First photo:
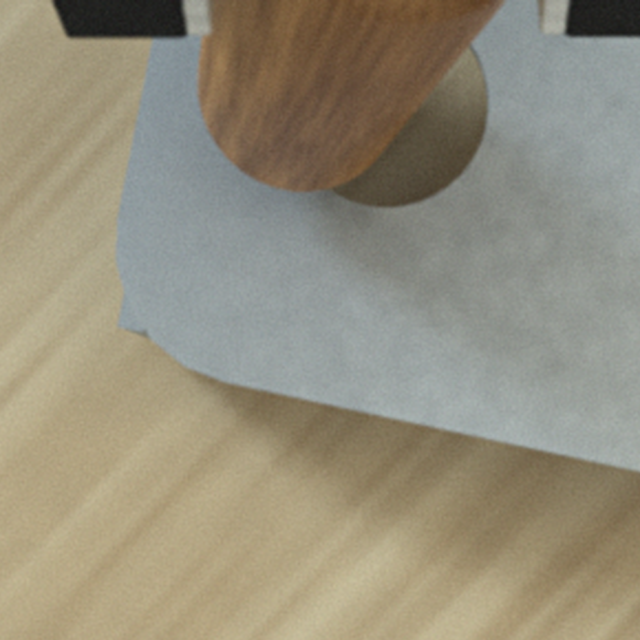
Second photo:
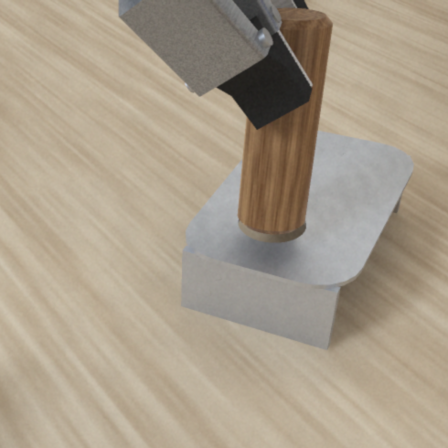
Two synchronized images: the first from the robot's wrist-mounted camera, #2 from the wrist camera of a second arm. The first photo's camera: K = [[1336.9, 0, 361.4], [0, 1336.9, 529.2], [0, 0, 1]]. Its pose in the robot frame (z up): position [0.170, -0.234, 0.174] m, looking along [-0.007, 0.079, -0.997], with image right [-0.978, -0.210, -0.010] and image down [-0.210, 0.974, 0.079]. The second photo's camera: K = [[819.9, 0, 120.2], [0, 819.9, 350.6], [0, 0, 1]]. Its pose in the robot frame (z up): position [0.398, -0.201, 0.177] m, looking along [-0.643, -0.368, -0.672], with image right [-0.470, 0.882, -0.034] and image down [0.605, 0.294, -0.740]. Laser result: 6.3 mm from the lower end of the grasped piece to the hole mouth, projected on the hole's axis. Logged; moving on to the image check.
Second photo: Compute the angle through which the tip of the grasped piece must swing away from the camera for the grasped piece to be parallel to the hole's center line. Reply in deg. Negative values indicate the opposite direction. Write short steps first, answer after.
If it were straight, the grasped piece would be seen about 57° from end-on
It's seen about 66° from end-on
Its top leans 66 - 57 = 9° away from the camera, so its tip points toward the camera
So: +9
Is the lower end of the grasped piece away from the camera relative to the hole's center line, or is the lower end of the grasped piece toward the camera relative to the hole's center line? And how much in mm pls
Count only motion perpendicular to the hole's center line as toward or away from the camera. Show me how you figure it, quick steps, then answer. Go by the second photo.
The second photo: tip at (270, 222), hole at (272, 223)
The first photo: tip at (298, 92), hole at (386, 103)
Let g be the gap along the axis, d the offset away from the second photo's camera, and s the offset to the right in the second photo
s ≈ -0.5 mm
In the second photo it looks 0.2 mm out along the axis: 0.84 g + 0.55 d = 0.2
In the first photo it looks -9.3 mm across the axis (right is positive): 0.99 d + 0.12 s = -9.3
Solving: g = 6.3 mm, d = -9.3 mm
So: toward, 9.3 mm
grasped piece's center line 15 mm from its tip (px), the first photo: (315, 52)
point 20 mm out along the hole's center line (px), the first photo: (388, 53)
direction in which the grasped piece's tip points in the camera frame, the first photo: [-0.15, -0.07, 0.99]
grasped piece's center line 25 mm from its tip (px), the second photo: (279, 145)
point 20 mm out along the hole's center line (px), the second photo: (277, 169)
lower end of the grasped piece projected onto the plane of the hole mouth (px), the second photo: (268, 239)
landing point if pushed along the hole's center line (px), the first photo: (301, 106)
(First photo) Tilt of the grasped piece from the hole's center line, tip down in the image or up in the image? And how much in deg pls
0°
